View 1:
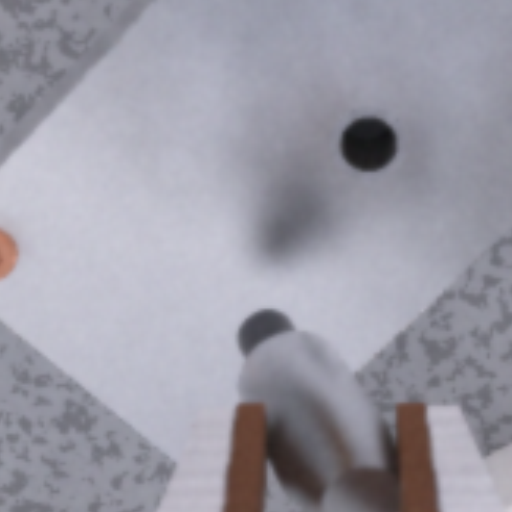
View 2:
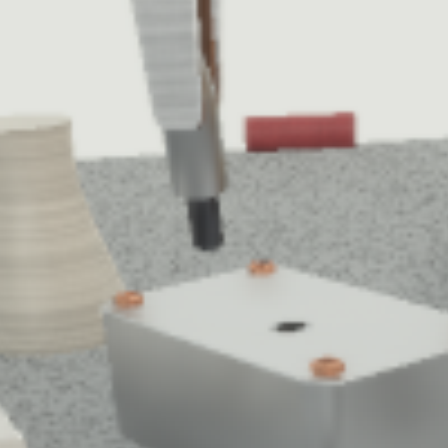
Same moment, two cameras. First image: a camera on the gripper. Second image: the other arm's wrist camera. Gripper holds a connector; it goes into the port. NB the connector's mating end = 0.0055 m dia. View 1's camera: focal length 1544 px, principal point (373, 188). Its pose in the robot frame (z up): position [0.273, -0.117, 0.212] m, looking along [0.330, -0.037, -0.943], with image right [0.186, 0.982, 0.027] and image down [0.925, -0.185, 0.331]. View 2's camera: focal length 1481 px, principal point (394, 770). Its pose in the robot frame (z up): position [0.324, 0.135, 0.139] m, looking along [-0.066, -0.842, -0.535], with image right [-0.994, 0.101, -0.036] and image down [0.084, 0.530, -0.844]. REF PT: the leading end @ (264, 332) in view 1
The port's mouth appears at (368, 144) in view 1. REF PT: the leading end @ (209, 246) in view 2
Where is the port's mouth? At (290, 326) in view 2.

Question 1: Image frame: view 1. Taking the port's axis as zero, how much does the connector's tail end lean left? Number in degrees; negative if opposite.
-15

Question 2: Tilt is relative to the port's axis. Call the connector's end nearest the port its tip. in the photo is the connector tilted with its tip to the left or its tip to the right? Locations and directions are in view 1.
left

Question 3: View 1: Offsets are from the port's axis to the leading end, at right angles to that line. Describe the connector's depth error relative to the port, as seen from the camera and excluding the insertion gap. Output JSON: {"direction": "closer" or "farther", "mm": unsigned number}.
{"direction": "farther", "mm": 15.4}
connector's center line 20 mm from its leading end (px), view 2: (192, 133)
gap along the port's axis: 11.3 mm
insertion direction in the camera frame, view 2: [0.04, 0.84, 0.54]
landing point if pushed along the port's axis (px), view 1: (268, 286)

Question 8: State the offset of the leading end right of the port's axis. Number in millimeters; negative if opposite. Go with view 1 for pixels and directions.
-9.7

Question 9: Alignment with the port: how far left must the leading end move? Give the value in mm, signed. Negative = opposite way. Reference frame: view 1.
-9.7
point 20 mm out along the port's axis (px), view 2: (281, 205)
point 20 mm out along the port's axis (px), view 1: (374, 214)
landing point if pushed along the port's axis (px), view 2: (215, 311)

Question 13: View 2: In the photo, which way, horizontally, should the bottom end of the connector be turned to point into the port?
Left

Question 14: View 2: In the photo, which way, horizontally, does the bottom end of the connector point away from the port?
Right

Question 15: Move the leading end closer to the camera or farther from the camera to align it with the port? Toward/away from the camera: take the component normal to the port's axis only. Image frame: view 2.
closer

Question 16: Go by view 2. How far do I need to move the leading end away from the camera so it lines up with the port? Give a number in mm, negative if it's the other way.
-12.8
